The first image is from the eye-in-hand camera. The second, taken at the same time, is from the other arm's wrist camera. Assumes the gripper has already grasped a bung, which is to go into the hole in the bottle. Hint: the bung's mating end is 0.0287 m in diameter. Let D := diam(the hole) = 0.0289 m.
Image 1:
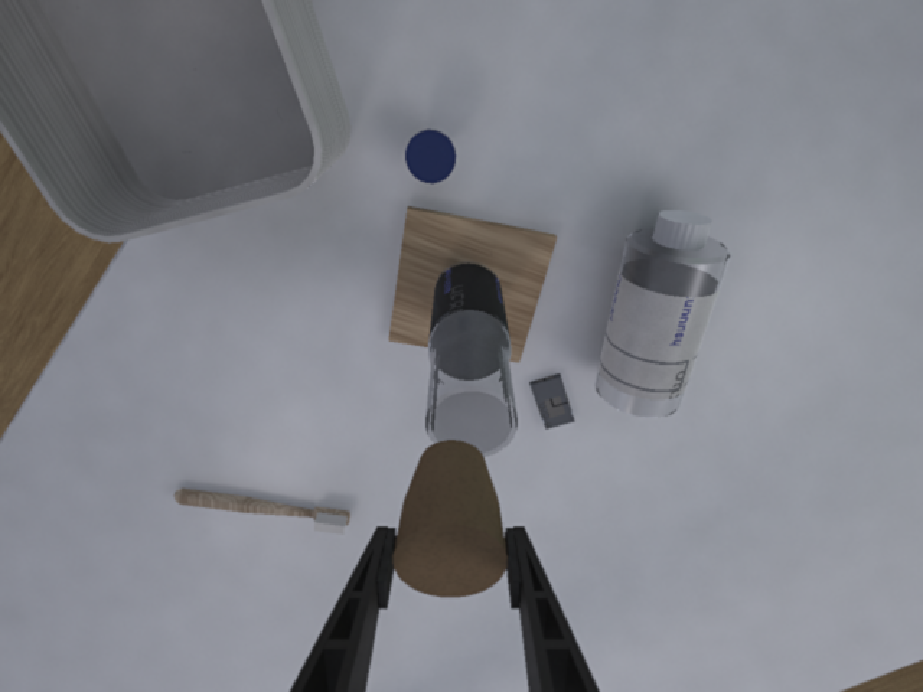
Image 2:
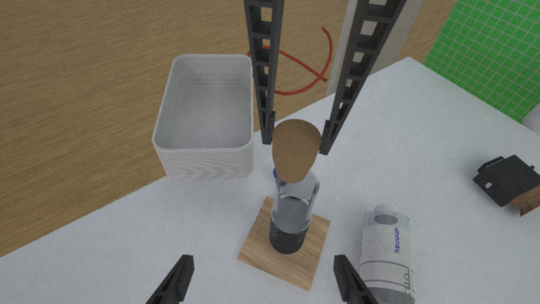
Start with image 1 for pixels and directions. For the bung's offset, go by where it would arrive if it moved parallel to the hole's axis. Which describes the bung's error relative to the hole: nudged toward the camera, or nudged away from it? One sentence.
It's nudged away from the camera.
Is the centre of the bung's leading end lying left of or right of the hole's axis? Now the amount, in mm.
6.6 mm left
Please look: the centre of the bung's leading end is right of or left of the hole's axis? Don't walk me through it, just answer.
Left
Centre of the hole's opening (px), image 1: [471, 424]
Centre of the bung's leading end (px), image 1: [452, 465]
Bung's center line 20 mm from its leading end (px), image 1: [451, 514]
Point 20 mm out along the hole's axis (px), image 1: [472, 464]
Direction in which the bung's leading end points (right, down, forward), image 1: [0.00, -0.51, 0.86]
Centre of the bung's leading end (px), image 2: [291, 170]
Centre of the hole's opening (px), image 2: [297, 182]
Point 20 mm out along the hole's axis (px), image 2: [301, 167]
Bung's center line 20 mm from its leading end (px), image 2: [294, 153]
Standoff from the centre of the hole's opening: 18.0 mm
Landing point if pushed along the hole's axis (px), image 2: [288, 183]
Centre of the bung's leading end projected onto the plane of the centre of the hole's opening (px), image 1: [453, 429]
